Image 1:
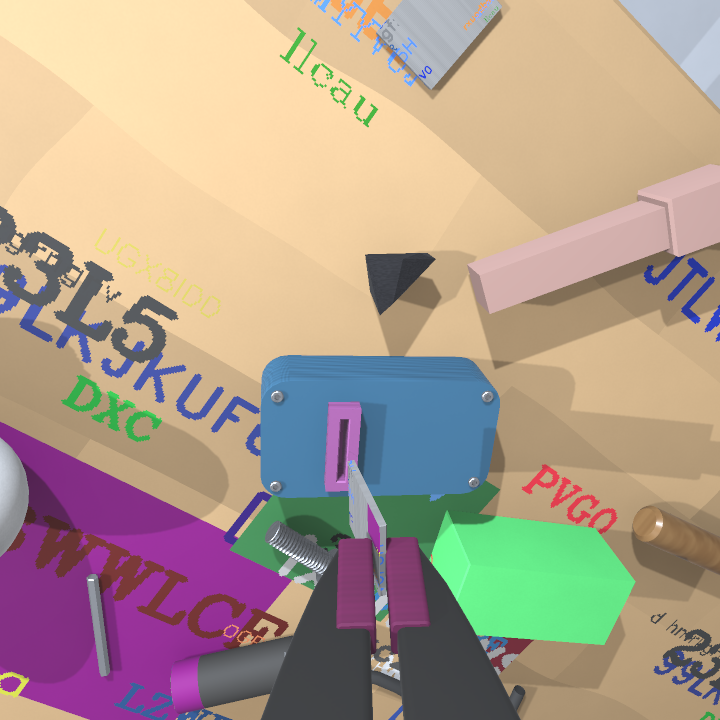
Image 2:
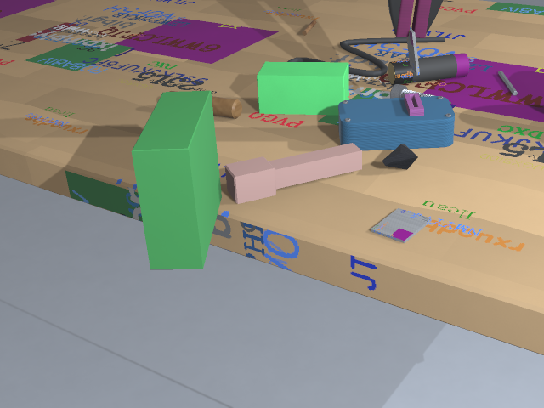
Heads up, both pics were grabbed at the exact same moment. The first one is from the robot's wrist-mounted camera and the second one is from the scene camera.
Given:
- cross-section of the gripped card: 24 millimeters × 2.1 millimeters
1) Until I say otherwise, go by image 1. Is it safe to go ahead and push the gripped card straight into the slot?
Not yet. Tilt the gripped card's rear end 8° left and 2° towards the camera, pivoting on its leading end. Turn it 5° clockwise, as seen from its rear end. Then push it straight in.
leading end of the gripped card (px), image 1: (351, 492)
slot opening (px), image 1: (343, 451)
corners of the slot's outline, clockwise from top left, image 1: (341, 420), (349, 420), (345, 481), (337, 481)
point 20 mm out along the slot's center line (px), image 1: (350, 484)
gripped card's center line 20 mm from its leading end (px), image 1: (370, 533)
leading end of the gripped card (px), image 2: (414, 69)
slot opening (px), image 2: (414, 100)
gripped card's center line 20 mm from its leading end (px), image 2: (411, 44)
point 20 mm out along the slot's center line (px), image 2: (414, 75)
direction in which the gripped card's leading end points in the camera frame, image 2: [0.20, 0.86, 0.47]
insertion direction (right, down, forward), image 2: [0.06, 0.88, 0.48]
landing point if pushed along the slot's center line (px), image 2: (413, 100)
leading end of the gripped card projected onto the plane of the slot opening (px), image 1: (343, 451)
